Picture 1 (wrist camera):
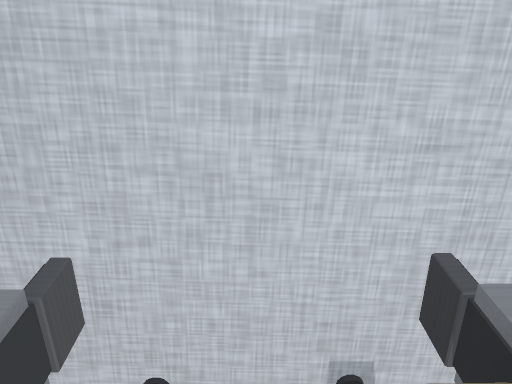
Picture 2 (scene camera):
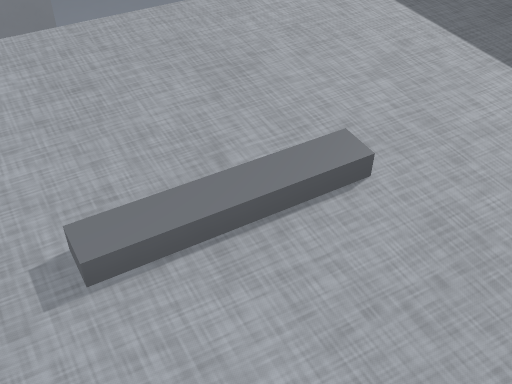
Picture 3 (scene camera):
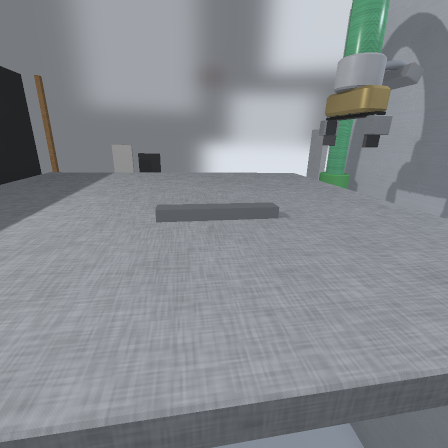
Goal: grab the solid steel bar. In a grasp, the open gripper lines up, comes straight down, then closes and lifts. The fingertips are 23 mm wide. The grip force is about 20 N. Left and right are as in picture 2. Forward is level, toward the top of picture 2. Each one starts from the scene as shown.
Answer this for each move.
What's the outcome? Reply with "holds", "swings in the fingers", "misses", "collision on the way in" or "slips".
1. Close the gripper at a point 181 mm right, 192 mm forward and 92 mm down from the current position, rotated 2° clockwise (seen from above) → holds
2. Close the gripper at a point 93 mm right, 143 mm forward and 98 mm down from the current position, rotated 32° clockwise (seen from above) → slips
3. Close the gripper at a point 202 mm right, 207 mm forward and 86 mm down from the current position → misses
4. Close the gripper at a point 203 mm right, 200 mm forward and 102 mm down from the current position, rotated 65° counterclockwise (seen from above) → collision on the way in
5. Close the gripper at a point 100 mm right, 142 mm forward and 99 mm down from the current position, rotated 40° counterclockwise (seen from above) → slips
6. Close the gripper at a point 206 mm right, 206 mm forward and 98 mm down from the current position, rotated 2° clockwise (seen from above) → holds
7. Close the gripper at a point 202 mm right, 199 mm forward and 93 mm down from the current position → holds
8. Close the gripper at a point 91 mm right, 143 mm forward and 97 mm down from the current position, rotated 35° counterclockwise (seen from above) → slips
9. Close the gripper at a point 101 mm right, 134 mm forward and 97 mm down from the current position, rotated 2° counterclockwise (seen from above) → swings in the fingers
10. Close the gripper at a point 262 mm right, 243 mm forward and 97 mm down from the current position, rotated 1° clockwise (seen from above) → swings in the fingers
